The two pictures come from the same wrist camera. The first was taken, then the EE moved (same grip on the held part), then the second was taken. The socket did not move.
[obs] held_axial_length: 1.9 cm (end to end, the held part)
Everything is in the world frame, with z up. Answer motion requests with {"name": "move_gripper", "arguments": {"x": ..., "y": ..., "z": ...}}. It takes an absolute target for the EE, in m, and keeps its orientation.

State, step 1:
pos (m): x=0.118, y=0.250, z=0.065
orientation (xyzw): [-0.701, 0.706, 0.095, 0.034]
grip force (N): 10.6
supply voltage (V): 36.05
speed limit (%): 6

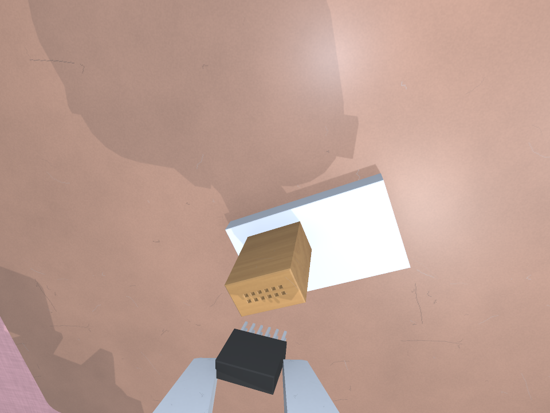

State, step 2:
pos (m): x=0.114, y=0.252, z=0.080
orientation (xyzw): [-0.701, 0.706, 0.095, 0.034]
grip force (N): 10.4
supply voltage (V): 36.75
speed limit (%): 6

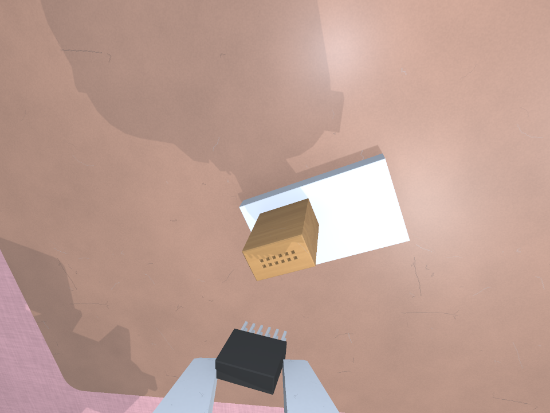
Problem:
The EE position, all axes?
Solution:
x=0.114, y=0.252, z=0.080
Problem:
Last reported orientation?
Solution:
[-0.701, 0.706, 0.095, 0.034]
